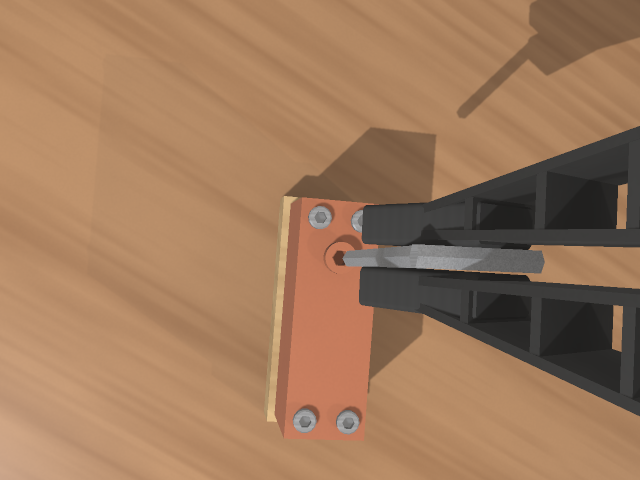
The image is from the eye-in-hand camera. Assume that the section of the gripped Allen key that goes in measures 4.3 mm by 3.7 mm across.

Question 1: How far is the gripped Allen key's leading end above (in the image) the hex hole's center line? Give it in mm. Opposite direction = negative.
0
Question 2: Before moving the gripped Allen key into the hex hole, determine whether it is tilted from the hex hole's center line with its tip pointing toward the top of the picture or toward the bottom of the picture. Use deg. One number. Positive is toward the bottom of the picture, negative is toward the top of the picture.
1
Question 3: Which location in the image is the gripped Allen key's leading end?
[350, 258]
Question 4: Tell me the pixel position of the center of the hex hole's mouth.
[341, 257]
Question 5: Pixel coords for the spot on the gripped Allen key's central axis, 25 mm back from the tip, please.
[377, 258]
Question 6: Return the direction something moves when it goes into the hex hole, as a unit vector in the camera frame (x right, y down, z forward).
[-0.17, 0.01, 0.99]
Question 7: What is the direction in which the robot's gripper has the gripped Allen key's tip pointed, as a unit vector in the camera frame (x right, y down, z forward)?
[-0.17, 0.03, 0.98]
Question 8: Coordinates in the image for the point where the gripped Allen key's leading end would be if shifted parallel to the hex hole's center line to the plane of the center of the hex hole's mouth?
[329, 257]
